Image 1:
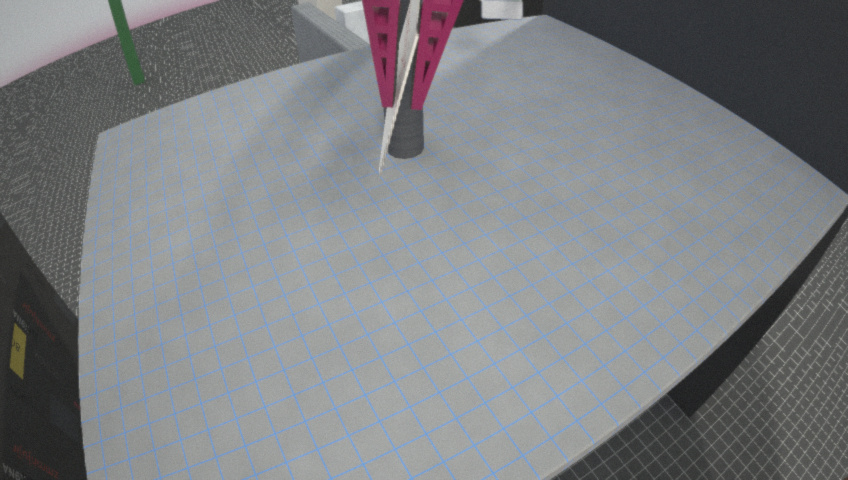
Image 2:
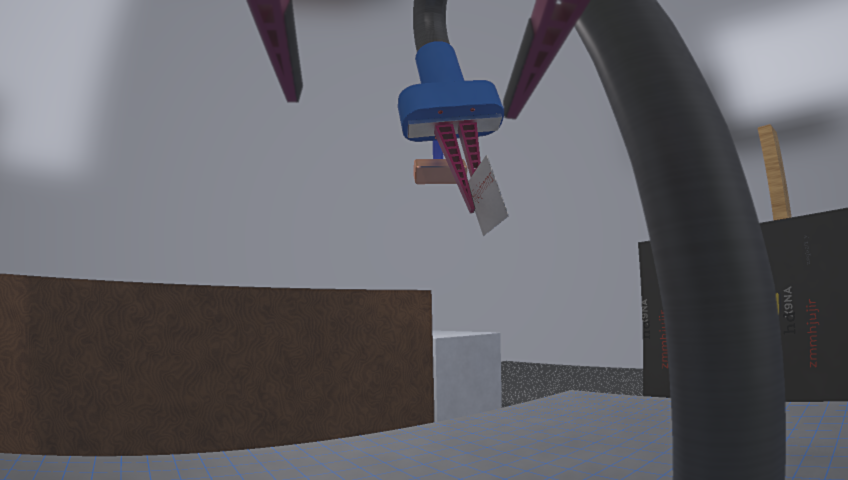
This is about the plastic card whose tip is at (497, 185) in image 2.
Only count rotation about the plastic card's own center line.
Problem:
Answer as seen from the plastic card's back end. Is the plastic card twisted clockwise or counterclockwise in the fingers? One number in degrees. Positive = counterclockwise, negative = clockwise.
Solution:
-9
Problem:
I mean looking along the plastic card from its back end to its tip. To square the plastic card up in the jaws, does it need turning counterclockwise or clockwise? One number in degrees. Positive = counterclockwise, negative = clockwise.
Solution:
9
